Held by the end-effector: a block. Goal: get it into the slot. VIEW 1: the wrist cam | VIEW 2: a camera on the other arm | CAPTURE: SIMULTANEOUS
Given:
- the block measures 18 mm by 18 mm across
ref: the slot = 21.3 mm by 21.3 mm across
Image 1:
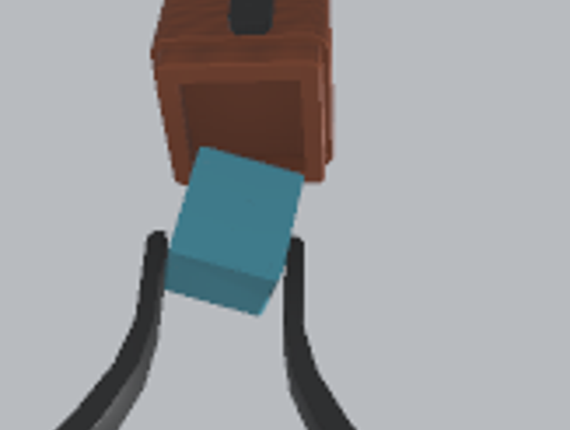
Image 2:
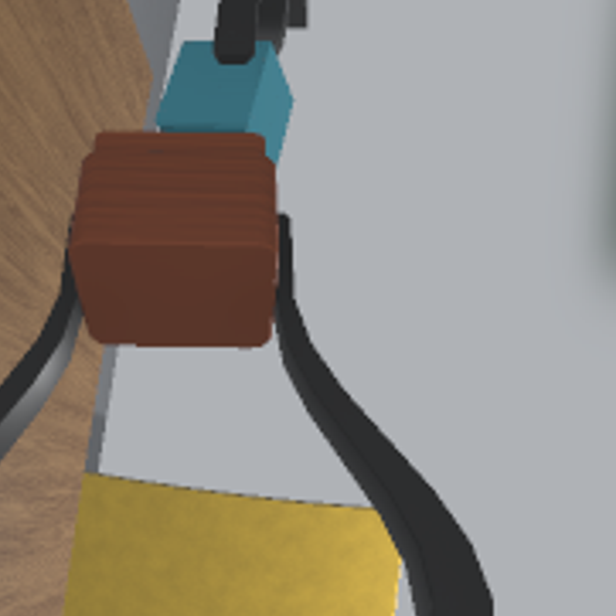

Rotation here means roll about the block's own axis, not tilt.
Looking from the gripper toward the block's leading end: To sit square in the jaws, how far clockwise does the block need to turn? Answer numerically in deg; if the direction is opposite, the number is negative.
-10

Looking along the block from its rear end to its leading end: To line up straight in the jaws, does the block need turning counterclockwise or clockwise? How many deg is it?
counterclockwise, 10°

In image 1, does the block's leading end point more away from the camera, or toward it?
away

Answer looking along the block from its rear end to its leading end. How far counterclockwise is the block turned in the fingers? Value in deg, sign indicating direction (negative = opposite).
-10
